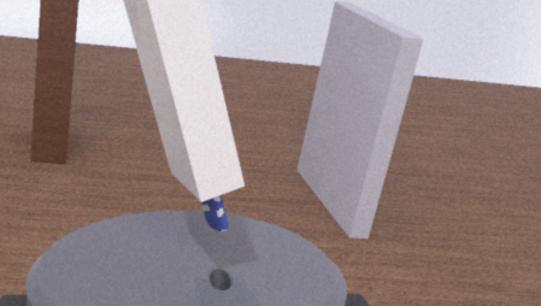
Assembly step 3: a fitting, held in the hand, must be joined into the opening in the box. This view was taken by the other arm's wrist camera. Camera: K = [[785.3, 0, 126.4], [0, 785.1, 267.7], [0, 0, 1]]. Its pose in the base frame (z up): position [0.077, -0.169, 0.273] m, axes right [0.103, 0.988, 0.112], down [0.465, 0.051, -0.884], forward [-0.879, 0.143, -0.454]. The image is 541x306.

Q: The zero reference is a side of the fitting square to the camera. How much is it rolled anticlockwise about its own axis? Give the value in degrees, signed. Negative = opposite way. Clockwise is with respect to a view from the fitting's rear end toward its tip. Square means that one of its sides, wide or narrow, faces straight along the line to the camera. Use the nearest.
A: 13.7

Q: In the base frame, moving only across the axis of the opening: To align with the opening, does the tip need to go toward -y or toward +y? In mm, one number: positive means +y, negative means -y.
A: 0.1

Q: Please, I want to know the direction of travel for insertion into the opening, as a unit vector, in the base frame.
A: [0.04, 0.12, -0.99]

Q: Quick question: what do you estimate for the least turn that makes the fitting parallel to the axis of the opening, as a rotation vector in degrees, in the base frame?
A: [-15, 1, 0]

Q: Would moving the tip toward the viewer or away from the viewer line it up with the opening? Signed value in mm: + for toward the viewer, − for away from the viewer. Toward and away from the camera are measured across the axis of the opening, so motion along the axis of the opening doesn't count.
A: 2.1

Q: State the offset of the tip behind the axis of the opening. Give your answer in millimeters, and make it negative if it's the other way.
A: 2.1

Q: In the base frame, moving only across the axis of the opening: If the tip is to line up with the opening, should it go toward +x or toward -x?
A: +x

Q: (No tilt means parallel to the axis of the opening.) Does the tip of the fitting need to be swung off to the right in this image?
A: No.

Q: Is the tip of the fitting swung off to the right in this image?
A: Yes.

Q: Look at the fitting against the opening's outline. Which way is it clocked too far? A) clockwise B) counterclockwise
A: B

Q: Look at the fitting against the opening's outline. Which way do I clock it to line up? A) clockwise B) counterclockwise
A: A

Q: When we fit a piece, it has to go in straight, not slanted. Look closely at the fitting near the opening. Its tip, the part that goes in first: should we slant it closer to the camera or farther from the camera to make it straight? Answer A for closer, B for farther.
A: A
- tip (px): [217, 223]
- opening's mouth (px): [220, 277]
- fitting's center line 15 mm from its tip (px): [186, 105]
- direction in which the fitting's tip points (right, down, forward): [0.28, 0.86, 0.44]
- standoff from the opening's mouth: 6.3 mm
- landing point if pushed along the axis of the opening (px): [215, 269]
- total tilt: 15.4 degrees
